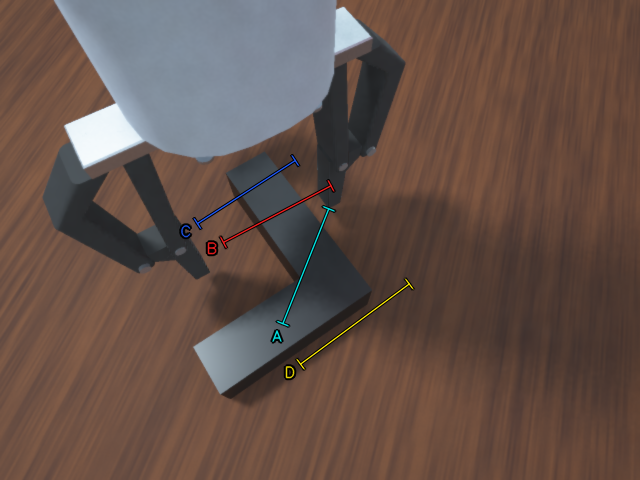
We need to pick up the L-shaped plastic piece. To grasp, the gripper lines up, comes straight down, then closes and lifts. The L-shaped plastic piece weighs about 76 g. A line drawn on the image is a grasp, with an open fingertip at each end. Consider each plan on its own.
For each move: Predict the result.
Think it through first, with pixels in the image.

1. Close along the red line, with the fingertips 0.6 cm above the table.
Open fingertips: (223, 242) and (330, 185)
Way in: clear.
The fingers overlap it by 1.7 cm from their tips.
Width at the pads: 2.3 cm
Once gripped, the pads press on it head-on.
Weight: about 76 g
Center of mass: (285, 273), 3.7 cm horizontally from the middle of where it's gripped
The pads can hold that.
Answer: It's held firmly, and lifts cleanly.

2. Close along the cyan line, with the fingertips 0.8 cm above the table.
Open fingertips: (282, 323) and (328, 208)
Way in: a finger hits the L-shaped plastic piece at (286, 334).
Answer: A finger hits the L-shaped plastic piece on the way in.
